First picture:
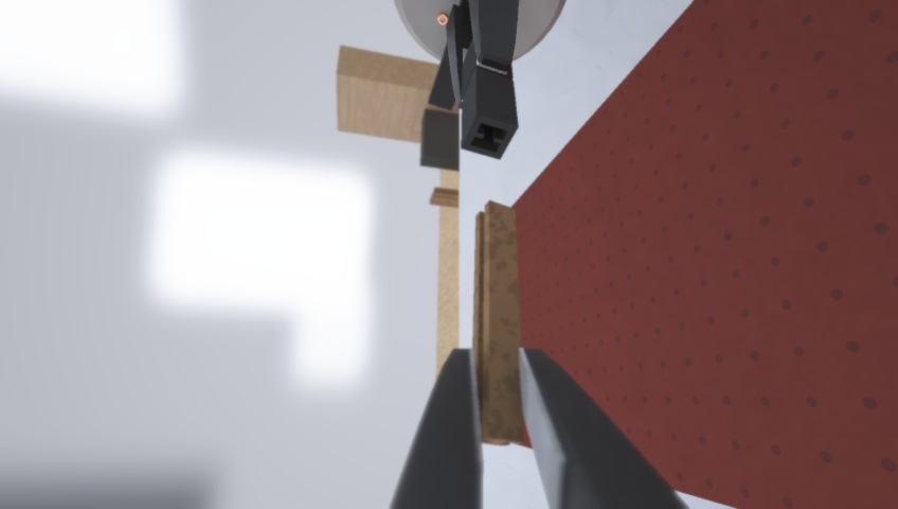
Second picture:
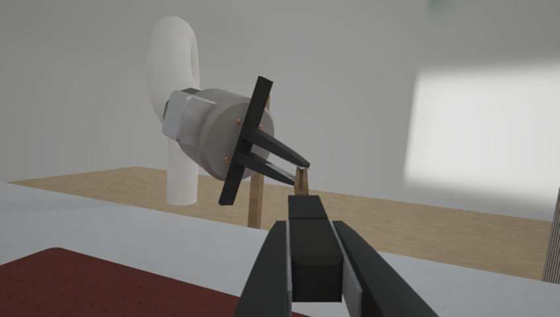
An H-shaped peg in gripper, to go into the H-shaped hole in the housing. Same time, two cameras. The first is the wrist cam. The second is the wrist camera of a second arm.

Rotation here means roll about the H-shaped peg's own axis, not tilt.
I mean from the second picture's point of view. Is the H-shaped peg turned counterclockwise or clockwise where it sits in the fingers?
counterclockwise
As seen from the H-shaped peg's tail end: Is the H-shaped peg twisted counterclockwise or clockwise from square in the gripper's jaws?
clockwise
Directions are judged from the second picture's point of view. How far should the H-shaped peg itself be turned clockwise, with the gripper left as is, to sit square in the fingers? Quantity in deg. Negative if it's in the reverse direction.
+26
